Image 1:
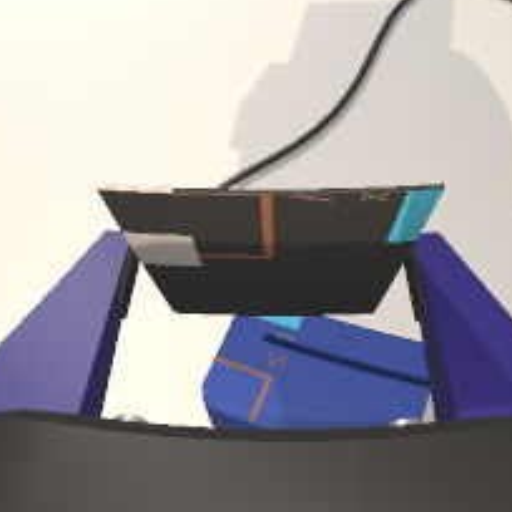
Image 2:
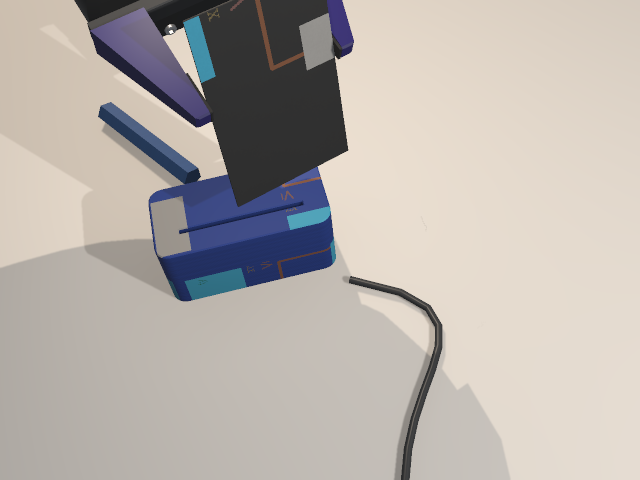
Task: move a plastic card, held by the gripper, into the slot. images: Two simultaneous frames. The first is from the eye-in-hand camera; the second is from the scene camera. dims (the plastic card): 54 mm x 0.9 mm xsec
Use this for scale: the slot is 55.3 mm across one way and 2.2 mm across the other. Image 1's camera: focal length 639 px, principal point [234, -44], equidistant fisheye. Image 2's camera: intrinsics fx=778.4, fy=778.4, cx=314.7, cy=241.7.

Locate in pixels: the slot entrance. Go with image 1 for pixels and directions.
[354, 364]
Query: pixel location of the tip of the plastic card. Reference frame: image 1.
[273, 314]
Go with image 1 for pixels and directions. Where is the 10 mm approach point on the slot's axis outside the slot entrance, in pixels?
[359, 354]
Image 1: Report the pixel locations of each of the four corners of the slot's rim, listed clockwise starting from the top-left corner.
[266, 334], [445, 383], [443, 390], [264, 340]
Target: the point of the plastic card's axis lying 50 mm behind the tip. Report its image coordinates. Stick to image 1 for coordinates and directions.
[271, 261]
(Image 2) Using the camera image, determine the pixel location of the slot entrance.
[240, 217]
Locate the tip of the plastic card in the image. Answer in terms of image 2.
[294, 178]
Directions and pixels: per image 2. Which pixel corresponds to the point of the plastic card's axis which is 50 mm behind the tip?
[272, 78]
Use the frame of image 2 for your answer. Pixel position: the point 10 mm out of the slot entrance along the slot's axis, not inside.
[237, 202]
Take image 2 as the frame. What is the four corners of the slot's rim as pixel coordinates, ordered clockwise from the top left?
[179, 229], [301, 200], [302, 204], [179, 233]
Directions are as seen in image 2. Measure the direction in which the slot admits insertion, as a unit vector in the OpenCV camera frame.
[0.09, 0.58, 0.81]
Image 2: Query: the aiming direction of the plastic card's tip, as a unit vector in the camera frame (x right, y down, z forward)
[0.14, 0.68, 0.72]
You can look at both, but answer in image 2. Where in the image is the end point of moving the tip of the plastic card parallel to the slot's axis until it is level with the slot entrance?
[298, 205]
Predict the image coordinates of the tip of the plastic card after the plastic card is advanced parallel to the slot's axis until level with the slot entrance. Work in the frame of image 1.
[272, 336]
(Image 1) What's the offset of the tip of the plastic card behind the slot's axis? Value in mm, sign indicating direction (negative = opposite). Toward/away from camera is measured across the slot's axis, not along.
+3.7
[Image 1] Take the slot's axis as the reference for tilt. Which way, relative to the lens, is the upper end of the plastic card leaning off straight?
Toward the lens
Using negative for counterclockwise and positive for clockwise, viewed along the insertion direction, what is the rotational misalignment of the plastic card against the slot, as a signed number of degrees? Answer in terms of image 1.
-19°
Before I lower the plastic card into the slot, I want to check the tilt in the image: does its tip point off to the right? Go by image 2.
Yes
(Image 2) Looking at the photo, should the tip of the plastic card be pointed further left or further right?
It should be pointed further left.
